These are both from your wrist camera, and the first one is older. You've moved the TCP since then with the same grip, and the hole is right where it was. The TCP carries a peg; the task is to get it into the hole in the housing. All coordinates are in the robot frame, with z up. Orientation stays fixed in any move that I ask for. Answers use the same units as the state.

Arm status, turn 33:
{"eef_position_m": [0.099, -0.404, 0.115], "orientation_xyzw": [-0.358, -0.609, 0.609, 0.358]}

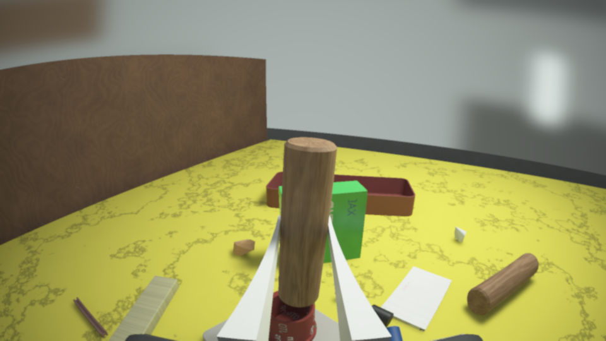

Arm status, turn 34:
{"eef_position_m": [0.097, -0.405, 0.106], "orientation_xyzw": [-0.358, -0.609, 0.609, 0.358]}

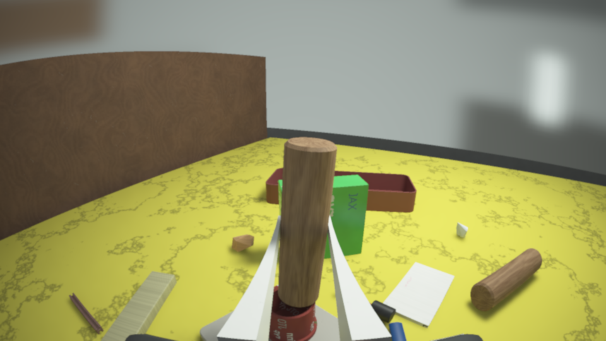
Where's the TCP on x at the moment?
0.097 m
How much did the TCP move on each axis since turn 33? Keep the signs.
[-0.002, -0.001, -0.009]
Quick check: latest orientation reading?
[-0.358, -0.609, 0.609, 0.358]
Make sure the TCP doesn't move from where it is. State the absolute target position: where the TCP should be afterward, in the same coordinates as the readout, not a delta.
[0.097, -0.405, 0.106]
